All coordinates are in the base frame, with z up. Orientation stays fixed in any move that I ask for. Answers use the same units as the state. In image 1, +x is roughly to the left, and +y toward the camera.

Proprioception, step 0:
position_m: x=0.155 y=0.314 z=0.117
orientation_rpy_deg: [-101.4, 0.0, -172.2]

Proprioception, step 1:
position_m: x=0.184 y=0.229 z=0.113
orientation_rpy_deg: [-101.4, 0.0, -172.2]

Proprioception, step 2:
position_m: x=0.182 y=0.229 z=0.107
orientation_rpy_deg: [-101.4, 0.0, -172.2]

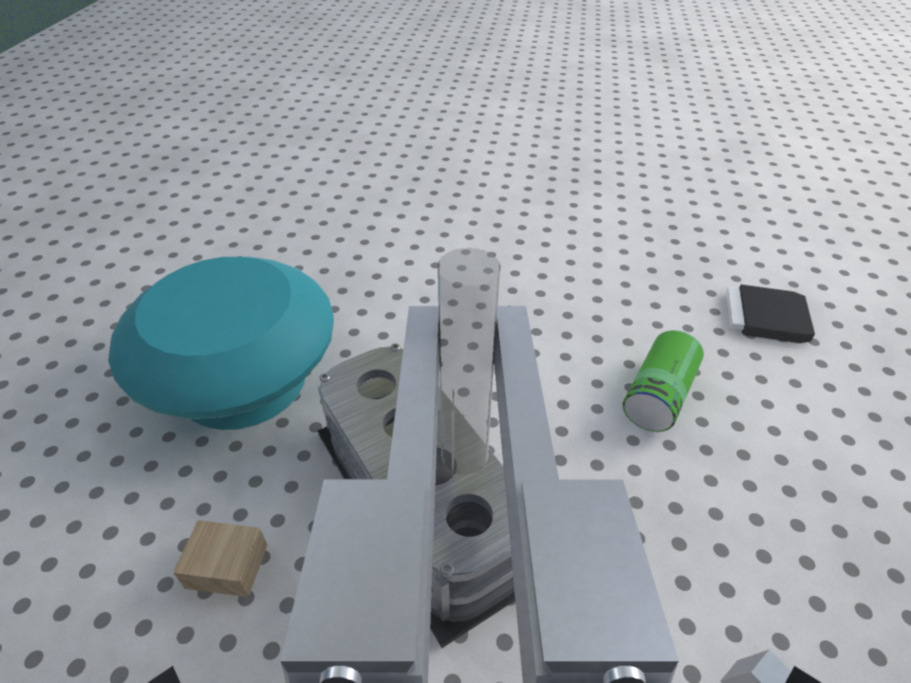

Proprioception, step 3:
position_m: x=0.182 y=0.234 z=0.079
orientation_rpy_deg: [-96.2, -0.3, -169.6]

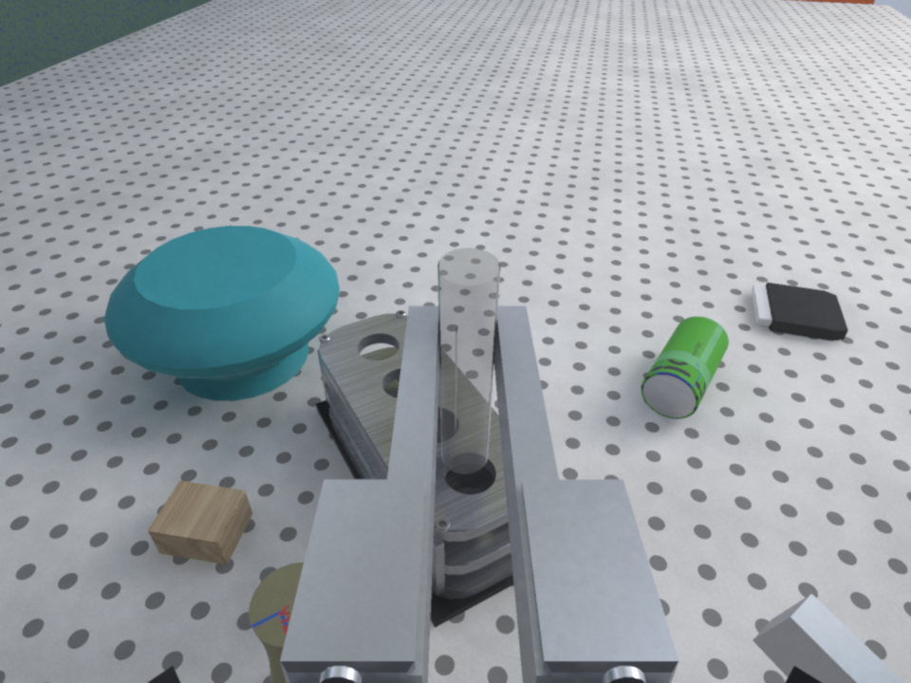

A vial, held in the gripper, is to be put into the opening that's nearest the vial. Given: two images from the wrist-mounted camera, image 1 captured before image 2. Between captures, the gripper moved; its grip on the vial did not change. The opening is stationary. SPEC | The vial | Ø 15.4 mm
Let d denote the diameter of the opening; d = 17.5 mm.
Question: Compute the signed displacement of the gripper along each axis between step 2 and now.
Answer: x=0.000 y=0.005 z=-0.028

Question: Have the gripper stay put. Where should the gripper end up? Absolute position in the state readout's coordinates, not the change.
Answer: x=0.182 y=0.234 z=0.079

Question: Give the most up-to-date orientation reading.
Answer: [-96.2, -0.3, -169.6]
